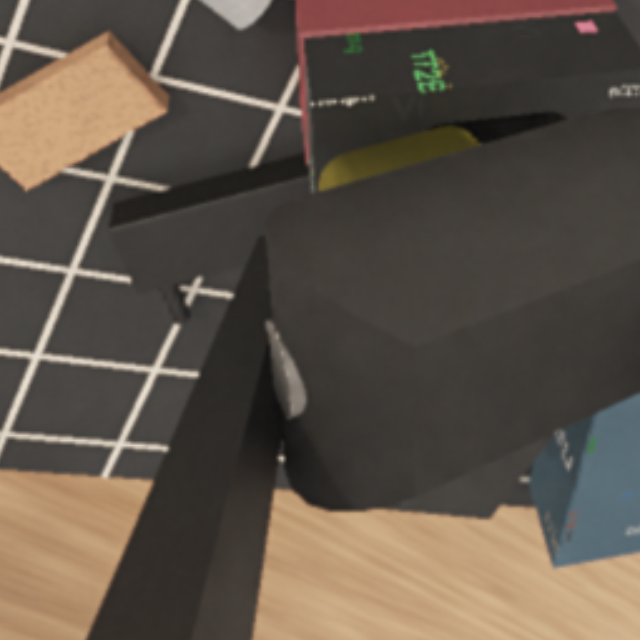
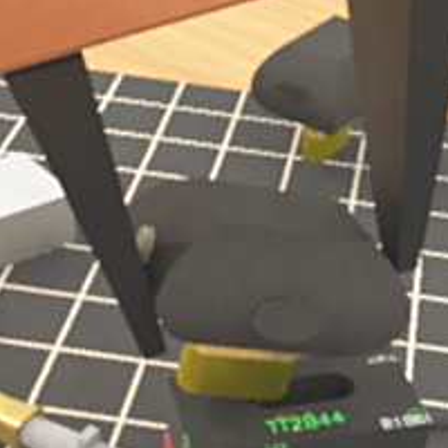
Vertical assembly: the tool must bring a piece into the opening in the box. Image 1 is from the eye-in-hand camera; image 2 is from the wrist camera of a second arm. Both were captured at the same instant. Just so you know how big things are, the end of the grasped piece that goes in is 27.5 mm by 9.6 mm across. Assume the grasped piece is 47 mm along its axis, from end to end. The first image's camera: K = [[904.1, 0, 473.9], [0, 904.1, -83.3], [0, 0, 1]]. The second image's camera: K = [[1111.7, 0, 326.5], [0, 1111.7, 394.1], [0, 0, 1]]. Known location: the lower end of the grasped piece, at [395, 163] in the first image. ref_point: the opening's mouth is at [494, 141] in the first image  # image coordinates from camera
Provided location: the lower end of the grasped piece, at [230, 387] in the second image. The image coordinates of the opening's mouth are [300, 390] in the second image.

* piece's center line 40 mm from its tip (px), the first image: [517, 328]
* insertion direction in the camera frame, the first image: [-0.23, -0.44, 0.87]
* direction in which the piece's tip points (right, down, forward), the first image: [-0.46, -0.30, 0.83]
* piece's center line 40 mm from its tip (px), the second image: [275, 238]
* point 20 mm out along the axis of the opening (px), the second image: [307, 326]
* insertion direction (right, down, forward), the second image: [-0.09, 0.75, 0.66]
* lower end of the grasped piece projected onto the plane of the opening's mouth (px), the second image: [230, 397]
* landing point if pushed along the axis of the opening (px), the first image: [392, 149]

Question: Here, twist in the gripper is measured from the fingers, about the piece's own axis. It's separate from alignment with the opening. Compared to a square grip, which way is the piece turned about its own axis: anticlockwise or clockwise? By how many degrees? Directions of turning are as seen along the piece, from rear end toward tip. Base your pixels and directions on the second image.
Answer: clockwise, 1 deg

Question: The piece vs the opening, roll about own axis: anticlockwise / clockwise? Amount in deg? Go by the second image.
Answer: clockwise, 1 deg

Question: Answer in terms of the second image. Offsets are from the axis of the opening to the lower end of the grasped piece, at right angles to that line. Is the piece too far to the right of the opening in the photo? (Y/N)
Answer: N

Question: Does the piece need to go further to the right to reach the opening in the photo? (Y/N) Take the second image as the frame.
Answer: Y

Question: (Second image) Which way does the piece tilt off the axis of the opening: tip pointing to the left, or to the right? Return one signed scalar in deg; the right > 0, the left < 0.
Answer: -11

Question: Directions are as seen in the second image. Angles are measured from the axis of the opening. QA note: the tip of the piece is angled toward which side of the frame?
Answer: Left

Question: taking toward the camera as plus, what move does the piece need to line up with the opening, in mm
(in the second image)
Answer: -5 mm

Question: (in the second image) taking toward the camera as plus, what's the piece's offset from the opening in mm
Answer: +5 mm

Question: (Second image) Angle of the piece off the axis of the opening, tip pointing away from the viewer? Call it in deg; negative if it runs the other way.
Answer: -11

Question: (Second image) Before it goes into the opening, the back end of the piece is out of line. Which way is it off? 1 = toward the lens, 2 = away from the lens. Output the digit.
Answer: 2
